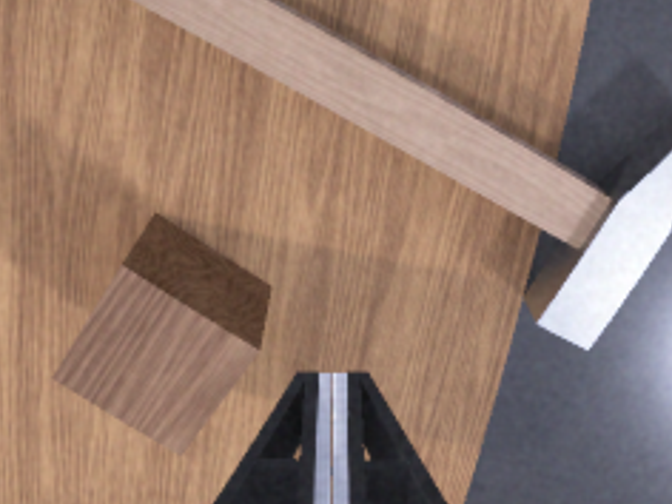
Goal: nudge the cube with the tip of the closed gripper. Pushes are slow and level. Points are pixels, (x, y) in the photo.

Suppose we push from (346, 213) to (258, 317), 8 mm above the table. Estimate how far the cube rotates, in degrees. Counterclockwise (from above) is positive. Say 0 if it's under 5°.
-24
